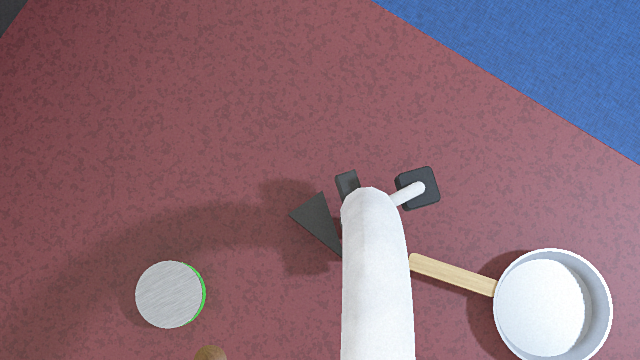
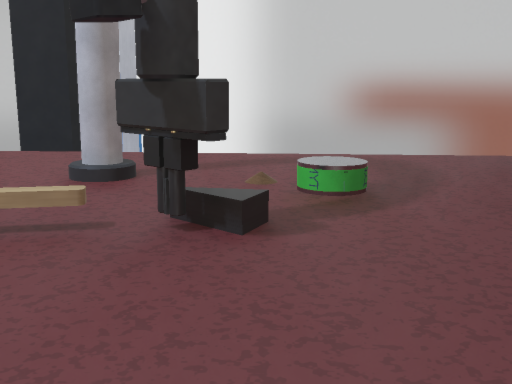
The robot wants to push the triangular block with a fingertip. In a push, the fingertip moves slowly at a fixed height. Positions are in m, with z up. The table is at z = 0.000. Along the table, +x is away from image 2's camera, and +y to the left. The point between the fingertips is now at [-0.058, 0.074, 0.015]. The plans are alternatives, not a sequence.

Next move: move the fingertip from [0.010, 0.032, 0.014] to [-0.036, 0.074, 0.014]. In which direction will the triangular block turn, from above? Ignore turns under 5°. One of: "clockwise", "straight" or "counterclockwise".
counterclockwise

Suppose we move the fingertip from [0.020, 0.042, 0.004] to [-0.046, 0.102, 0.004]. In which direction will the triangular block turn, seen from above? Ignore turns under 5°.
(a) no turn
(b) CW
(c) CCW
c

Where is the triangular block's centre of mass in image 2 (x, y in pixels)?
[225, 208]

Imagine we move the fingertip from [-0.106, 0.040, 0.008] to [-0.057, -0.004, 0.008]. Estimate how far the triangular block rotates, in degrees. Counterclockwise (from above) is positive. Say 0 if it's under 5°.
37

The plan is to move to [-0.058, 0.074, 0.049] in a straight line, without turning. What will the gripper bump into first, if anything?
Nothing
